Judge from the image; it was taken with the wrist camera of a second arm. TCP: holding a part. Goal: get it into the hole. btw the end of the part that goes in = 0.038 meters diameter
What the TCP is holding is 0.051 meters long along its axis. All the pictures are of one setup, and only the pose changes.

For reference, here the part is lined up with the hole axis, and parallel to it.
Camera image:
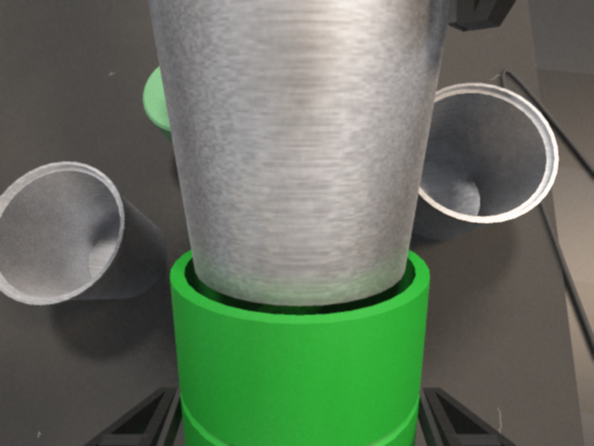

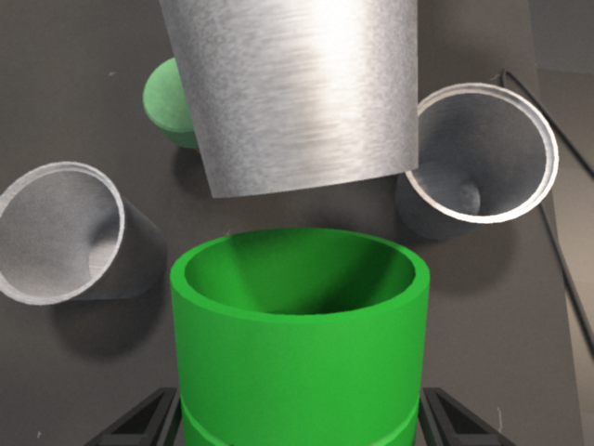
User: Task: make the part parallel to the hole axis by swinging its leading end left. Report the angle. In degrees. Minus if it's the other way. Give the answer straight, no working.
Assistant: 8

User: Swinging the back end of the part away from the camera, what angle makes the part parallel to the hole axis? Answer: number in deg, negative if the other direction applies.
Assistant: -7

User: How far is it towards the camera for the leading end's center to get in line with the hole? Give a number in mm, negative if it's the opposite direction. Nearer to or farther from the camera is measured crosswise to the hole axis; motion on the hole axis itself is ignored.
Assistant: 4.6

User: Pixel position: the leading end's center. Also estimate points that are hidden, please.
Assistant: x=314, y=181

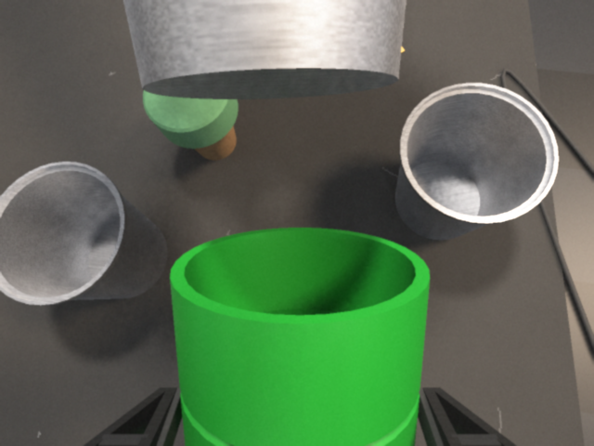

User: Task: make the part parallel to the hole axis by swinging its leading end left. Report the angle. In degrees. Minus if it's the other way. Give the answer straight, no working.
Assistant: 2

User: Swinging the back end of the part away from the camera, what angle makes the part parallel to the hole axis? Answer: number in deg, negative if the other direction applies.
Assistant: -2

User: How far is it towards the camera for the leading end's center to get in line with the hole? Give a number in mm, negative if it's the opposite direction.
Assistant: -4.7

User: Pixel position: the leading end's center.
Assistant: x=272, y=88

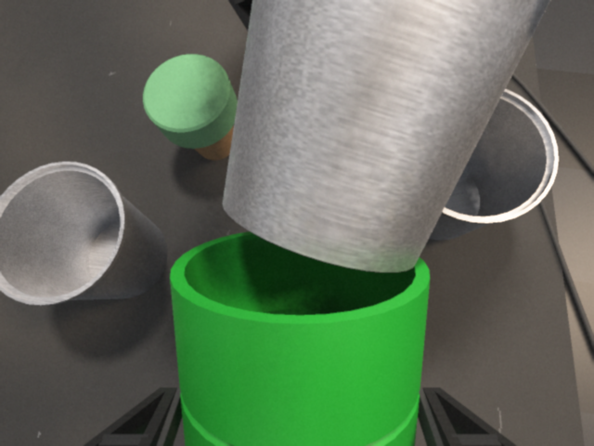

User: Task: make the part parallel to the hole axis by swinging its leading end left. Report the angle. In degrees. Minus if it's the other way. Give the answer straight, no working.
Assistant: -16

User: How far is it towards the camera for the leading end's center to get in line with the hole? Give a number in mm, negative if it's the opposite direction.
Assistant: 4.3

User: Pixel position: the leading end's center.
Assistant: x=319, y=226

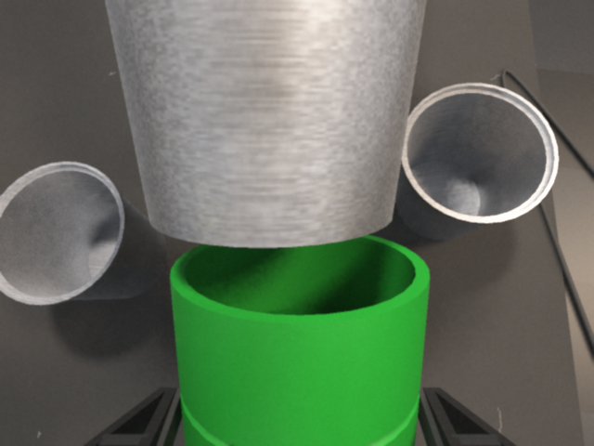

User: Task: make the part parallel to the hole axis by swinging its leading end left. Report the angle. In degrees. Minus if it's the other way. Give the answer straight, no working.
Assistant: 0

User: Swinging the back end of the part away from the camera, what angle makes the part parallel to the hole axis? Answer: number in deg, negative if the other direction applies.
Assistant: 0

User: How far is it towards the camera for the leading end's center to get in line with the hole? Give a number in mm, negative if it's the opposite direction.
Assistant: -6.5

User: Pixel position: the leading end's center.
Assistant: x=273, y=210

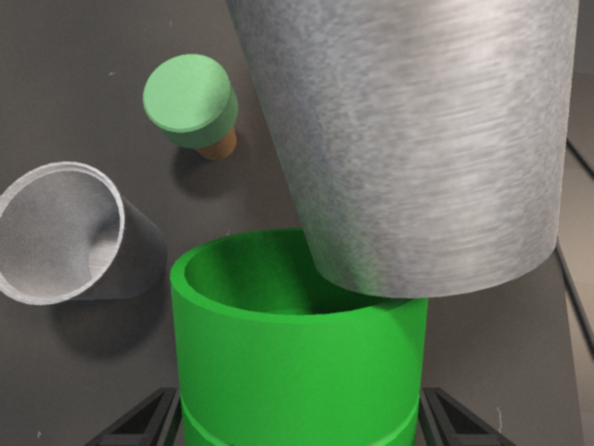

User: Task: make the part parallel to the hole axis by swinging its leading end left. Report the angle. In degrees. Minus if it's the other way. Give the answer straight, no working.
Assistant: 12

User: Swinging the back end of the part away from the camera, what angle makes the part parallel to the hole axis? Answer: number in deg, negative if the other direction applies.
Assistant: 5

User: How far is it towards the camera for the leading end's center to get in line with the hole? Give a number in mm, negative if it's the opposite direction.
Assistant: -2.1

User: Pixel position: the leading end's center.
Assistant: x=423, y=238

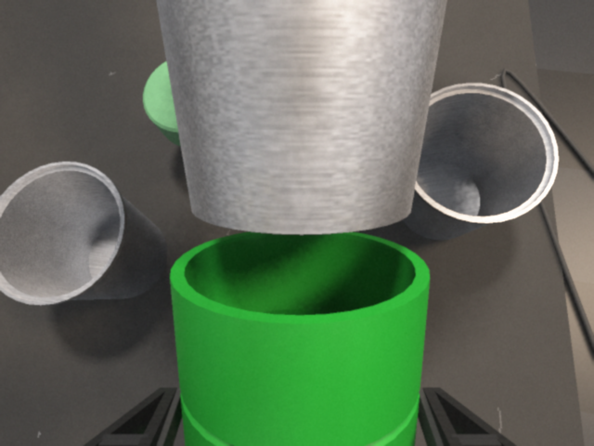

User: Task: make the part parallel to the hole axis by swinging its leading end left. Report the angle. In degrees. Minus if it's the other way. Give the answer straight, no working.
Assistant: 0

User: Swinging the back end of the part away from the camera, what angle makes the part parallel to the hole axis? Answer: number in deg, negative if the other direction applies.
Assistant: 0

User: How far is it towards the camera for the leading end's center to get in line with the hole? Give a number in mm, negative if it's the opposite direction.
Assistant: -0.2

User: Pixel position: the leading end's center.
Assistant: x=301, y=203

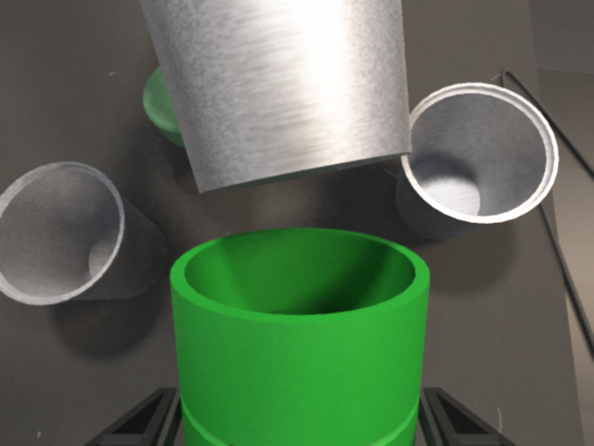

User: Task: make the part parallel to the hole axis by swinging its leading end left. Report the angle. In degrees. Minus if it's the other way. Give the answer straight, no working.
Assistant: 11

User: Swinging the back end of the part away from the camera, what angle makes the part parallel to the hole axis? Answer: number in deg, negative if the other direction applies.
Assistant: -10

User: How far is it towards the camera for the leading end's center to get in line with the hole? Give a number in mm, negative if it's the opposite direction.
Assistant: 2.2

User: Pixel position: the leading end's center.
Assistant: x=305, y=174
